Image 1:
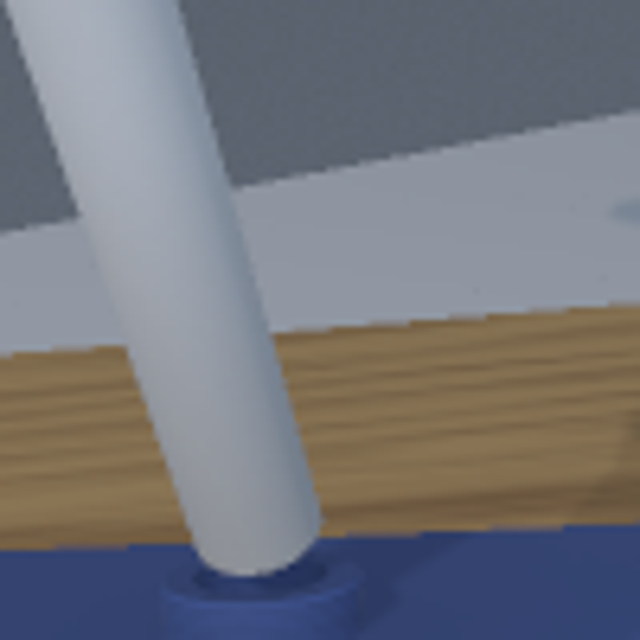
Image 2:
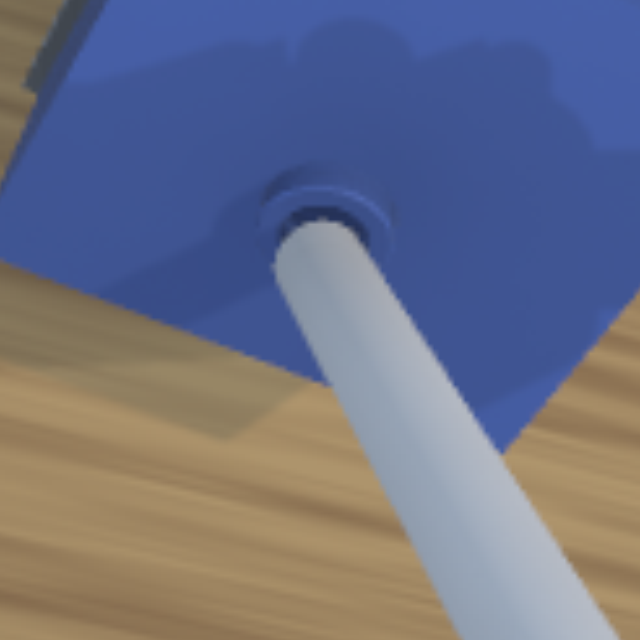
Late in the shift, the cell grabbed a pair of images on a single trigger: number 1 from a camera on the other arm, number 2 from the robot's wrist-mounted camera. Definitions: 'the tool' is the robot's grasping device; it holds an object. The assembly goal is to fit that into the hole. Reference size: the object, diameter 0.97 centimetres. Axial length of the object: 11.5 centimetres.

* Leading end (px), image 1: [258, 528]
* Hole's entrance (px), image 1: [260, 574]
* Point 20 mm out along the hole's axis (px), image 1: [244, 311]
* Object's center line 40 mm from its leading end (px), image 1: [113, 67]
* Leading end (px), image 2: [318, 262]
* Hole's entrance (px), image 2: [323, 239]
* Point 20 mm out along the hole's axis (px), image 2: [294, 377]
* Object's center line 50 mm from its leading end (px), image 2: [445, 480]
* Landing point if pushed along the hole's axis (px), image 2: [323, 238]
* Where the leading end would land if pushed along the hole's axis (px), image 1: [261, 575]
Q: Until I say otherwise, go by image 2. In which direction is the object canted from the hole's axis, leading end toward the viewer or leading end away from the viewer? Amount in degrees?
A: Away, 26.1 degrees
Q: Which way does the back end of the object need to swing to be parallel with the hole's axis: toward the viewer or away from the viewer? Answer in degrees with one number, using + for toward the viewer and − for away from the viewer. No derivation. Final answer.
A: -26.1
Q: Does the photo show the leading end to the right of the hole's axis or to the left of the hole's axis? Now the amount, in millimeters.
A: 0.0 mm
